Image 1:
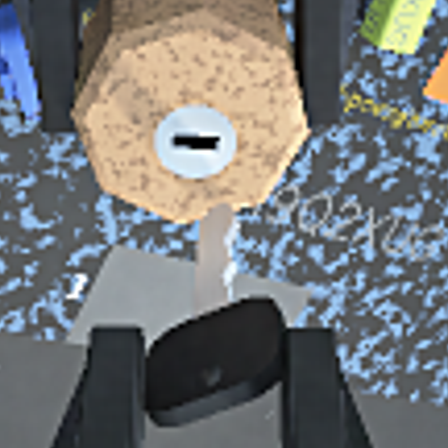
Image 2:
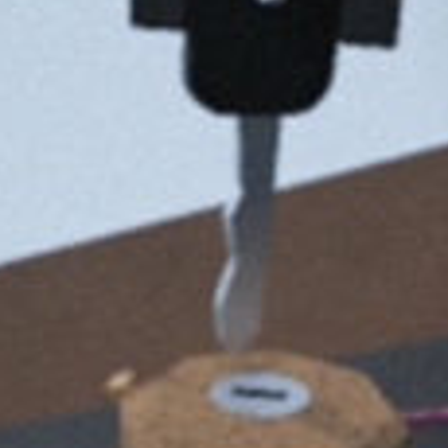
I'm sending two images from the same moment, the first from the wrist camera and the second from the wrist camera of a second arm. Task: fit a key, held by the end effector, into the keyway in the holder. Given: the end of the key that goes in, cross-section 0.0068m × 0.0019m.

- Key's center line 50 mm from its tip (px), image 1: (212, 392)
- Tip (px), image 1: (221, 208)
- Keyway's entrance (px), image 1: (195, 142)
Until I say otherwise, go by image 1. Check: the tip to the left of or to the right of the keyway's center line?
Right
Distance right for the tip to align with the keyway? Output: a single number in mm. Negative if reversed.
-3.7
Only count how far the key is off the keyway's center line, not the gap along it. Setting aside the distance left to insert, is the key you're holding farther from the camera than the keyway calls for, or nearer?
Farther
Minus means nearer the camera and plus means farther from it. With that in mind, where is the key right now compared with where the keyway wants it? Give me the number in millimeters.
+11.6 mm
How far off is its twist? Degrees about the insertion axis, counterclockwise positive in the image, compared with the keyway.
+31
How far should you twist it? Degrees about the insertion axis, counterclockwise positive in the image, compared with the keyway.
-31
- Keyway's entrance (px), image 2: (259, 394)
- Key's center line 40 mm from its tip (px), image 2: (261, 57)
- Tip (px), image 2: (232, 349)
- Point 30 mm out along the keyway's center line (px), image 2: (270, 165)
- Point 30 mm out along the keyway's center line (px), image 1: (199, 244)
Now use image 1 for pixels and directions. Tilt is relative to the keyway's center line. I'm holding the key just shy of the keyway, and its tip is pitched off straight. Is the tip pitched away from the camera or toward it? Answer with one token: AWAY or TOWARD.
AWAY
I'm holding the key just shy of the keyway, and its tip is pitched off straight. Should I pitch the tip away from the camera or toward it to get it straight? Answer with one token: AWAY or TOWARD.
TOWARD
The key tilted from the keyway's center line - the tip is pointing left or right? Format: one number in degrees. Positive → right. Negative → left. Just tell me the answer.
3
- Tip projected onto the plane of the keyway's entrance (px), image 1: (221, 204)
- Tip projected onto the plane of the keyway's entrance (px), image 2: (232, 357)
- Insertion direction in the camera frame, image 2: [-0.04, 0.92, 0.39]
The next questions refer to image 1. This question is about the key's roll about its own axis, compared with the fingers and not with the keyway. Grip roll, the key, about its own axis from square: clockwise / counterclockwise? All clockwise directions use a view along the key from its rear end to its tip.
Counterclockwise
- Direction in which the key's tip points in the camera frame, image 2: [-0.10, 0.89, 0.44]
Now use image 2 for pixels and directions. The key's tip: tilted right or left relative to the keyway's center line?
Left
